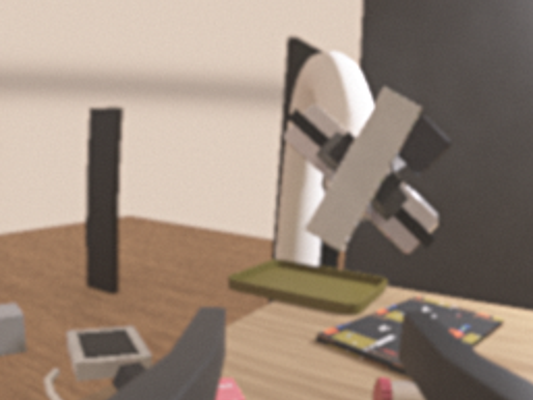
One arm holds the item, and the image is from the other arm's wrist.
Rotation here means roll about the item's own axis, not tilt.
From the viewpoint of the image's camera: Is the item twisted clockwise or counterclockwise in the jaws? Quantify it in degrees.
Counterclockwise, 13°
